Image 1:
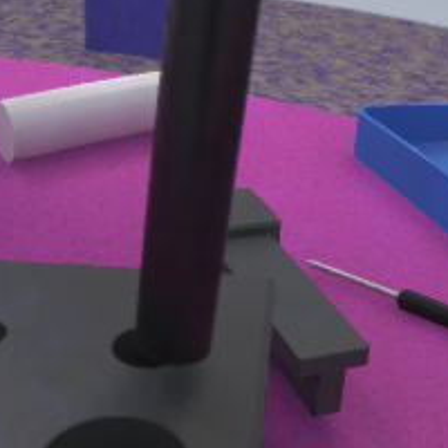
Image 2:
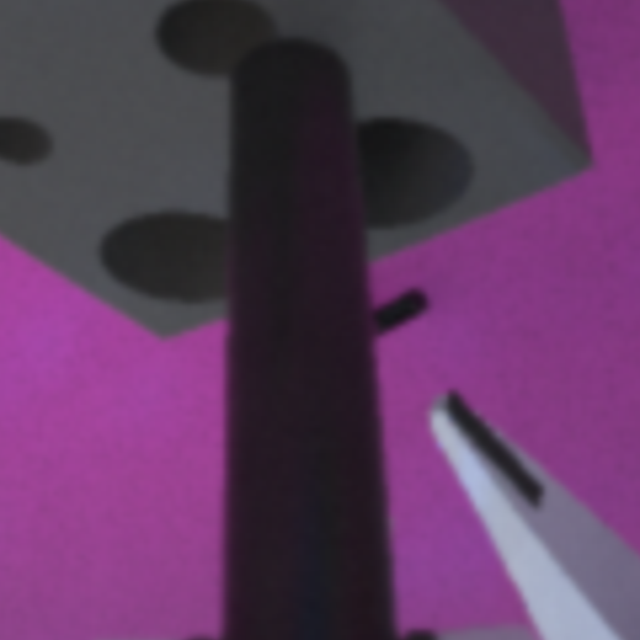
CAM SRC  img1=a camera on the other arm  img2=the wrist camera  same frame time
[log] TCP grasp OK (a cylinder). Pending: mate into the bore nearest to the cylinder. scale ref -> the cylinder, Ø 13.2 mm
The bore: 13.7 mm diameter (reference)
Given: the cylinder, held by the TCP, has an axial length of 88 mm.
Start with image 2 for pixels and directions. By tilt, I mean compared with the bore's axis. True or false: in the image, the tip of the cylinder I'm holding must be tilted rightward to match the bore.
True
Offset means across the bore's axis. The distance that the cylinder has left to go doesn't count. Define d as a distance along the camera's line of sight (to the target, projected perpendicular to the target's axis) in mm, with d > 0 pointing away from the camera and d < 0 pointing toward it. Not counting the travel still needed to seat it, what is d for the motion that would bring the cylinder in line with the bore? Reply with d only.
-2
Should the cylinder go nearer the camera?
Yes
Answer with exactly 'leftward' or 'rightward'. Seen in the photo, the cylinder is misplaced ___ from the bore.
rightward
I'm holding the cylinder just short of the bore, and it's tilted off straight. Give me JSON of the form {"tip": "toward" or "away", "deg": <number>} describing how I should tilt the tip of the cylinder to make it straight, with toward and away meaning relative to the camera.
{"tip": "toward", "deg": 6.2}
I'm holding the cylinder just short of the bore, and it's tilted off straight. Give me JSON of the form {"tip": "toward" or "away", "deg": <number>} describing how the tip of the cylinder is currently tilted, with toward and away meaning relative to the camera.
{"tip": "away", "deg": 6.2}
